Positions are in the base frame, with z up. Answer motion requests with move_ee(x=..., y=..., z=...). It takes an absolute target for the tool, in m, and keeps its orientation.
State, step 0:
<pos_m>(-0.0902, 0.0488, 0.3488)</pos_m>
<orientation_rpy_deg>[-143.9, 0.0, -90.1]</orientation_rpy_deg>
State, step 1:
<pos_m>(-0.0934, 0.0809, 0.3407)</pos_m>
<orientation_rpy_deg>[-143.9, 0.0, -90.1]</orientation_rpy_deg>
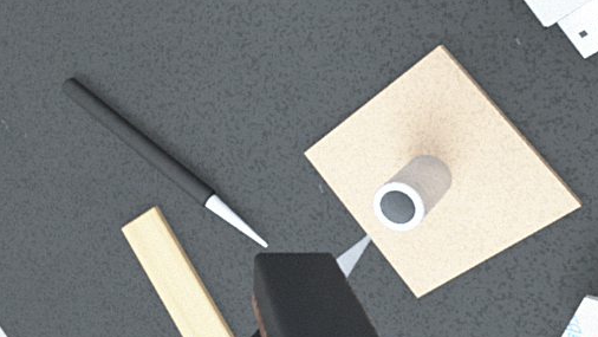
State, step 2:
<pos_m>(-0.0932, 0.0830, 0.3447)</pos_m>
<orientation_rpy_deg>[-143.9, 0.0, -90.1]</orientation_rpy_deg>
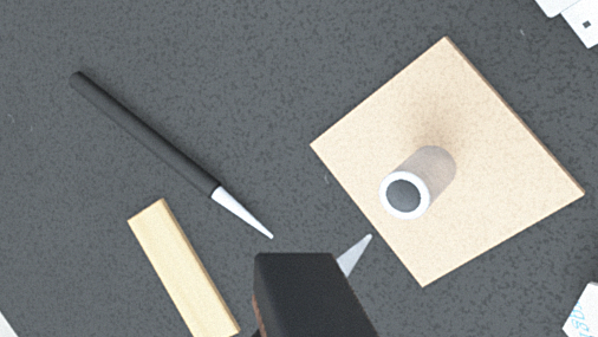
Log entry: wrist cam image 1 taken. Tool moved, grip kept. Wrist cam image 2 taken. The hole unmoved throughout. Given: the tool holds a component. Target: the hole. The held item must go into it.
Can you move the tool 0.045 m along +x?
move_ee(x=-0.0482, y=0.0830, z=0.3447)

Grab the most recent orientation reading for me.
[-143.9, 0.0, -90.1]

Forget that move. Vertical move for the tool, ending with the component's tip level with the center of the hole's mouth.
move_ee(x=-0.0932, y=0.0830, z=0.3239)
